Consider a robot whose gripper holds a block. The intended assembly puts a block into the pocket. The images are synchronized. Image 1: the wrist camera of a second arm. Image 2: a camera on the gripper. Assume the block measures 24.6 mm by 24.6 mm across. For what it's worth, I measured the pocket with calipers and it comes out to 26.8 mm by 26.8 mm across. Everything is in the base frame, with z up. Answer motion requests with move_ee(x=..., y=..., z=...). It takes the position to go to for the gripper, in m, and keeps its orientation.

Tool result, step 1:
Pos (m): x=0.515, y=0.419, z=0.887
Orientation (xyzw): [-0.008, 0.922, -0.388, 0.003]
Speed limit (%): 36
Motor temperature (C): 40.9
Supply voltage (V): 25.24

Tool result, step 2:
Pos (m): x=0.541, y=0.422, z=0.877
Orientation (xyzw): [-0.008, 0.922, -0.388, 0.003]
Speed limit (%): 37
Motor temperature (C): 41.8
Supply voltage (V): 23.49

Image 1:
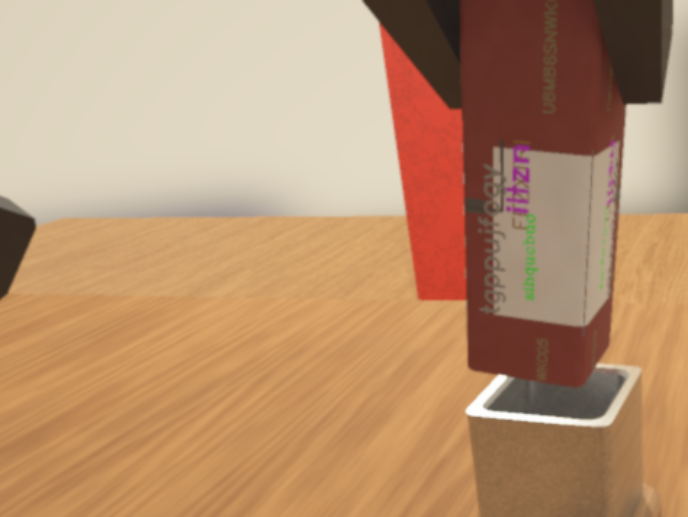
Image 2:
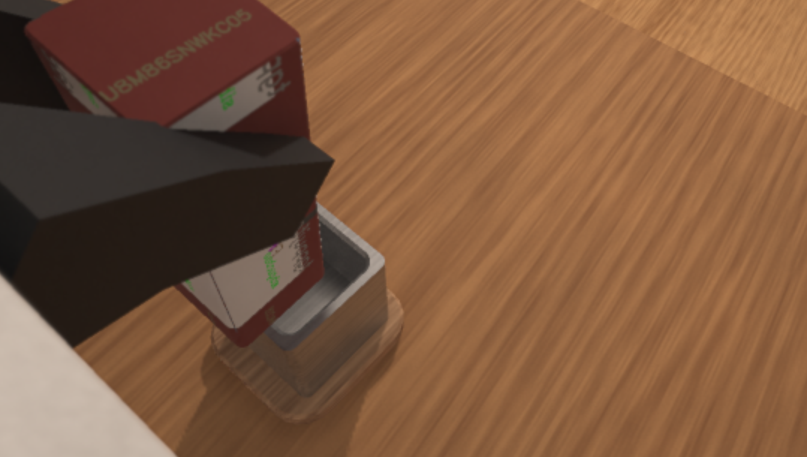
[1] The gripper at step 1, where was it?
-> x=0.515, y=0.419, z=0.887
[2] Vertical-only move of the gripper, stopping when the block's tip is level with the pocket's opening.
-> move_ee(x=0.541, y=0.422, z=0.864)
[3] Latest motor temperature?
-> 41.8 C
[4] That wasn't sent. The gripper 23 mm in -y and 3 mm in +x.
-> move_ee(x=0.544, y=0.399, z=0.877)
